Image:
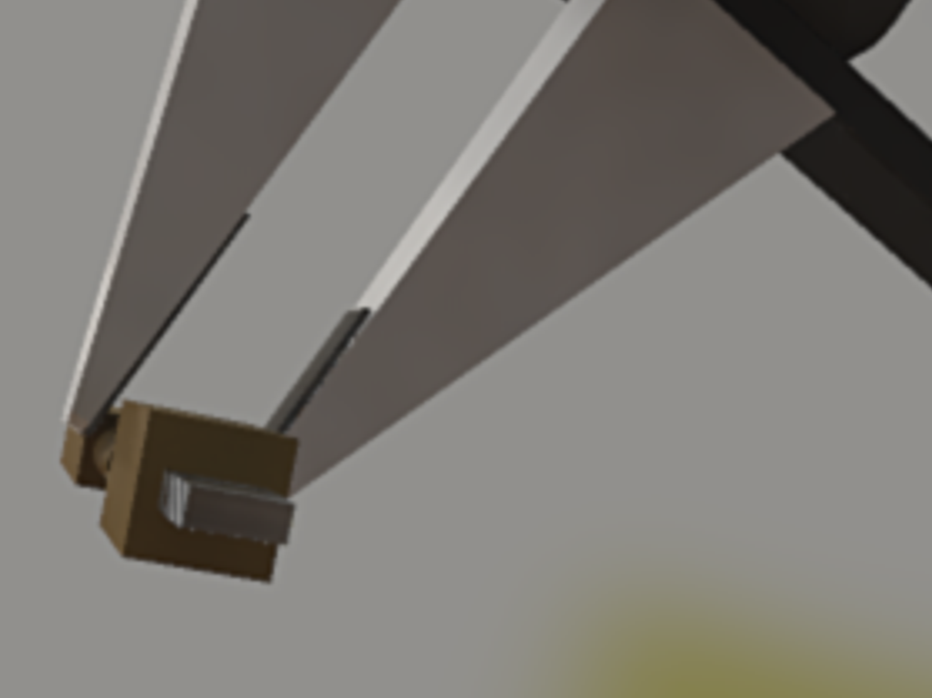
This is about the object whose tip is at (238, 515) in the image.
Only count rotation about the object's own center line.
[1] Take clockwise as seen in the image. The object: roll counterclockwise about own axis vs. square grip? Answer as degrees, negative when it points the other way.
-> 25
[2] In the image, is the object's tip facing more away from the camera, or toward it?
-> toward
